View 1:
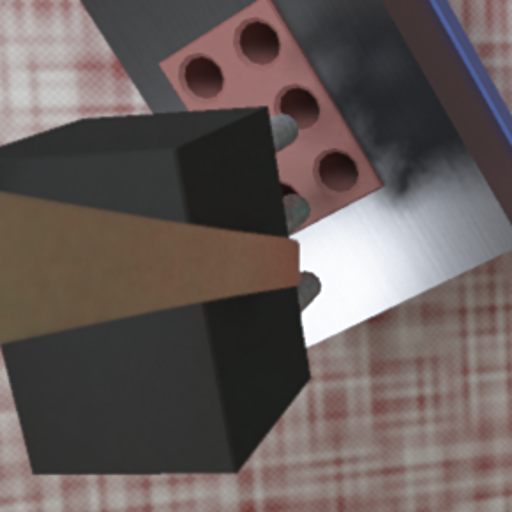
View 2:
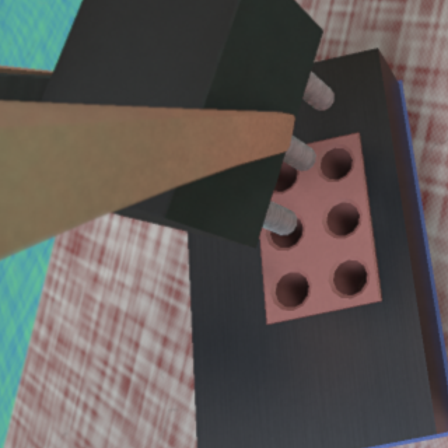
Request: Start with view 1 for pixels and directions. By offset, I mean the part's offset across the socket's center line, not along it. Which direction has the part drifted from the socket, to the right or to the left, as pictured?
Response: It has drifted to the right.

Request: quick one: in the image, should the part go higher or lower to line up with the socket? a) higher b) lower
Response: a

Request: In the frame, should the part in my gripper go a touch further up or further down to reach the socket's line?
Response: up

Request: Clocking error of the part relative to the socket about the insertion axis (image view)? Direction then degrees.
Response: CW 24 deg

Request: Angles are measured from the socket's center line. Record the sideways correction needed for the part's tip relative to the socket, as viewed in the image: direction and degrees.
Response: Right, 4°

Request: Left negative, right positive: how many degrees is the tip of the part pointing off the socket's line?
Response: -4°

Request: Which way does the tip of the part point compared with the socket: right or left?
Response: Left

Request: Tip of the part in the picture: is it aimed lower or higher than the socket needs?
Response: lower

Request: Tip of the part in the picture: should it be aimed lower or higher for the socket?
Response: higher

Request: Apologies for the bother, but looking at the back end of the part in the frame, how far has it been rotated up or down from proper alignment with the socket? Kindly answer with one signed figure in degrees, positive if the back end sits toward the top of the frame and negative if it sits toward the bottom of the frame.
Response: +3°
